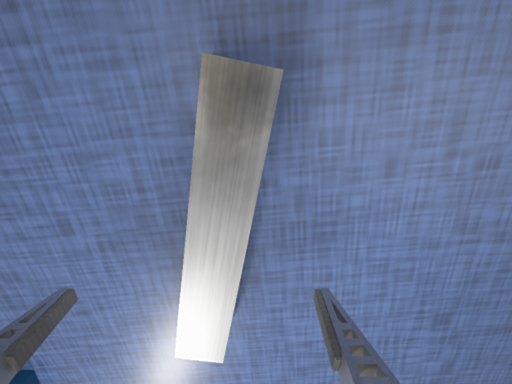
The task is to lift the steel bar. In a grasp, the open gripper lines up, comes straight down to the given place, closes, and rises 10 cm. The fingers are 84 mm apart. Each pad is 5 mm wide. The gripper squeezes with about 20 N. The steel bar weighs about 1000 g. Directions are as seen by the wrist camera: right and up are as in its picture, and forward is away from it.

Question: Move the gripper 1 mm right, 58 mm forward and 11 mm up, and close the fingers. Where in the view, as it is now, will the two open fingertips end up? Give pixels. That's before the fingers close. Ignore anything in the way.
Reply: [149, 233] and [292, 233]

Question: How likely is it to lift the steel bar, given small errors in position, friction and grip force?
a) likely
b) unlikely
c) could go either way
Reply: a
